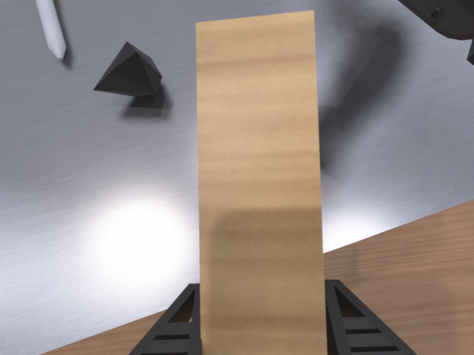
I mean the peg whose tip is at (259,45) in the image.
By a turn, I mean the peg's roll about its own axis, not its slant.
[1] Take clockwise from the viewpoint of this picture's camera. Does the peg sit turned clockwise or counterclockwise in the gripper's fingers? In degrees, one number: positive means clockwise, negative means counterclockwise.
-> -8.6
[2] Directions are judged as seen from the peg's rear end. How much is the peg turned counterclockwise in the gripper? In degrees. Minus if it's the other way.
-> +8.6
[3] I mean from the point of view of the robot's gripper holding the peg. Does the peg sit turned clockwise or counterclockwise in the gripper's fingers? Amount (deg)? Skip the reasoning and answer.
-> Counterclockwise, 8.6°
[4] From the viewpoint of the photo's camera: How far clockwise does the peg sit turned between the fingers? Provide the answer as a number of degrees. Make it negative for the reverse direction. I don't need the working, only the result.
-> -8.6
